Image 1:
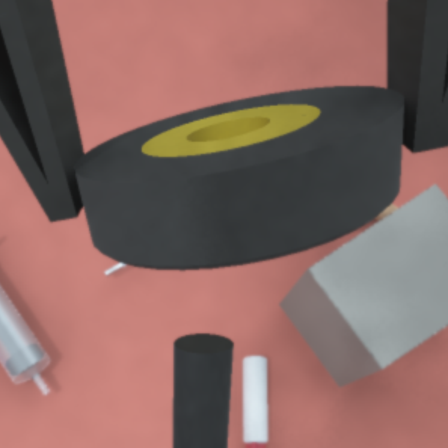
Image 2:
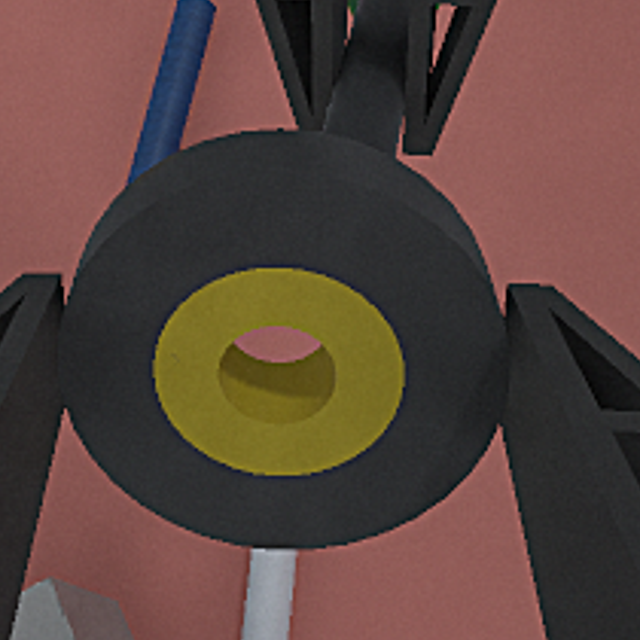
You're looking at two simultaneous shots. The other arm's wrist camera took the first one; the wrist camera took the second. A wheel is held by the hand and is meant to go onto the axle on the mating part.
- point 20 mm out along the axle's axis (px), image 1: (208, 194)
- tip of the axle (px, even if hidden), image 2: (342, 213)
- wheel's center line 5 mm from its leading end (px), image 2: (277, 346)

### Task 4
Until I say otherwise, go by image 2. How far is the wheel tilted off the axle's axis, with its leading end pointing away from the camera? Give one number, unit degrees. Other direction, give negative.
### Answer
11

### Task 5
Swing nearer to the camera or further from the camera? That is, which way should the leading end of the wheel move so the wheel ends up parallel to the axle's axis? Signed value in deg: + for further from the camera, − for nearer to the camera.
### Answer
-11
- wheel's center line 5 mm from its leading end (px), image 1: (231, 169)
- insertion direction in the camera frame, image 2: [0.29, -0.57, 0.77]
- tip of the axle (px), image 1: (203, 343)
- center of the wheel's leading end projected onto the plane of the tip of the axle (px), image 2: (308, 204)
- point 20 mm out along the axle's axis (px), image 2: (312, 342)
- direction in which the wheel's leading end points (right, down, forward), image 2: [0.15, -0.44, 0.89]
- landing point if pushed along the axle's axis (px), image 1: (228, 345)
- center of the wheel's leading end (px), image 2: (277, 316)

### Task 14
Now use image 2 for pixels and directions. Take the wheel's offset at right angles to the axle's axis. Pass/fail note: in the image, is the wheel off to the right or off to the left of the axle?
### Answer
Off to the left

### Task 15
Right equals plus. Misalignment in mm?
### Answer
-3.5 mm

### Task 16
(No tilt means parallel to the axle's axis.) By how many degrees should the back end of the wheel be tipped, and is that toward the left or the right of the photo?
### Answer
8°, toward the left.

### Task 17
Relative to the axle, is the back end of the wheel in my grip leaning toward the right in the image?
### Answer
Yes
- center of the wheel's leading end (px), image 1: (235, 210)

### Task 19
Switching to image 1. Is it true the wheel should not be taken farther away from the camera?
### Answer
No

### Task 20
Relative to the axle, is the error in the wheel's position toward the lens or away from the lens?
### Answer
Toward the lens
